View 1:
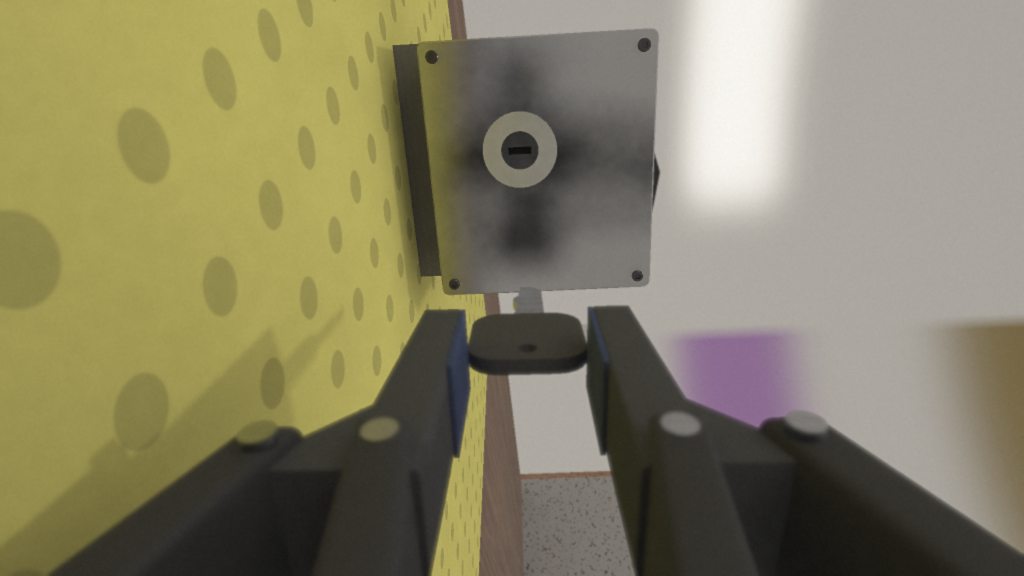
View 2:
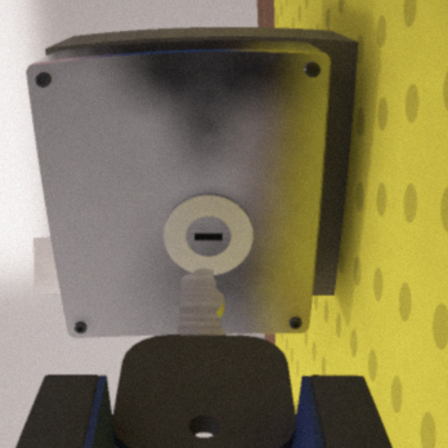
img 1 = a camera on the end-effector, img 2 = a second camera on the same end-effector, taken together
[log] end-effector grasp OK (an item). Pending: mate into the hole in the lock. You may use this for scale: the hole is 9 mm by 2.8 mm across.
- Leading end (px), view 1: (524, 291)
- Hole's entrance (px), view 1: (519, 150)
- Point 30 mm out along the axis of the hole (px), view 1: (519, 161)
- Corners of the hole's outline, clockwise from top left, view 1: (508, 147), (531, 146), (531, 153), (508, 154)
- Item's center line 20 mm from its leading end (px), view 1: (526, 318)
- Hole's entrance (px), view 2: (208, 236)
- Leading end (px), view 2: (206, 274)
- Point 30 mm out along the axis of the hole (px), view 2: (208, 281)
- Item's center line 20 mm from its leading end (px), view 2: (205, 340)
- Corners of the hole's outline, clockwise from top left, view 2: (194, 233), (222, 232), (222, 240), (194, 240)
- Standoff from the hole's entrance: 77.7 mm
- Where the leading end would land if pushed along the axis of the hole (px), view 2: (206, 153)
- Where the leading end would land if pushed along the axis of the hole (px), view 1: (523, 221)

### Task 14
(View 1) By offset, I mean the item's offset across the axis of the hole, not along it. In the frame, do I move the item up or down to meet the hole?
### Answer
up

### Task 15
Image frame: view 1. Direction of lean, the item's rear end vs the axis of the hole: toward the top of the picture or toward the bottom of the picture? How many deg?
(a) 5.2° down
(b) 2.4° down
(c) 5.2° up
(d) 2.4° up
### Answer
d

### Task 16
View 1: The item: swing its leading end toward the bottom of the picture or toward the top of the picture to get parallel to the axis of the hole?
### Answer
Up
